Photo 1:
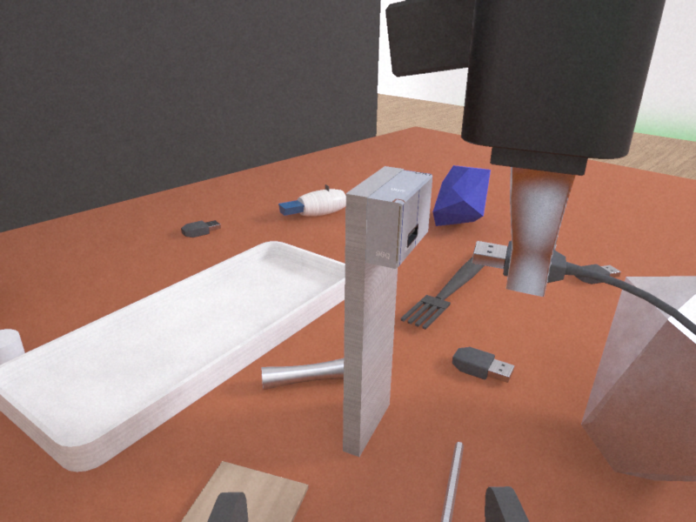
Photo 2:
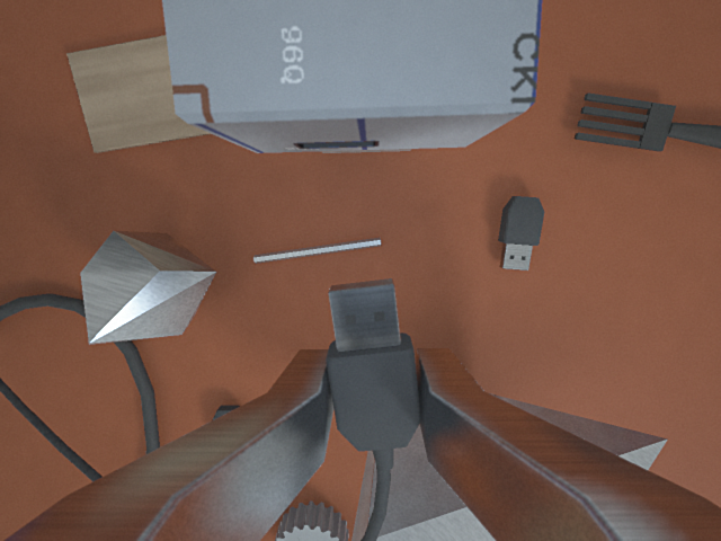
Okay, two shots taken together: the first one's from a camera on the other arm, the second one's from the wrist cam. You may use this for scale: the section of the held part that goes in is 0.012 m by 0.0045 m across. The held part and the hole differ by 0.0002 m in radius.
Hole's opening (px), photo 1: [412, 235]
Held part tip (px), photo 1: [474, 251]
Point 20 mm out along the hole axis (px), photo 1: [462, 244]
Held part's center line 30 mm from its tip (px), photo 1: [555, 266]
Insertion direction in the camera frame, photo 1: [-0.91, -0.19, 0.37]
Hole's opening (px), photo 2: [337, 144]
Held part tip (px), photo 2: [361, 284]
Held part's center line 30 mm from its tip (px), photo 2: [380, 426]
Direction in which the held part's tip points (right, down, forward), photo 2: [-0.13, -0.97, -0.22]
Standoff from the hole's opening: 2.41 cm
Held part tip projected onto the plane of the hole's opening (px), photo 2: [357, 147]
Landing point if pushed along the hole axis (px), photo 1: [414, 240]

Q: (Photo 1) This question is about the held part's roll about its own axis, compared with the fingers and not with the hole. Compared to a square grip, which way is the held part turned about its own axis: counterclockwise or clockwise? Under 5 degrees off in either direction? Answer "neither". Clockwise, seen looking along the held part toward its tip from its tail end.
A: neither

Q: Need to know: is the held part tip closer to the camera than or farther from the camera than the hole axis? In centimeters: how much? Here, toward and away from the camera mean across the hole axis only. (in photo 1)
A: Farther, 0.44 cm

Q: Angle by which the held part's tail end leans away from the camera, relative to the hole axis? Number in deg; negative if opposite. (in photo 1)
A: 6

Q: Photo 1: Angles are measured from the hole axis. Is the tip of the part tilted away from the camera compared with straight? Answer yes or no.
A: no
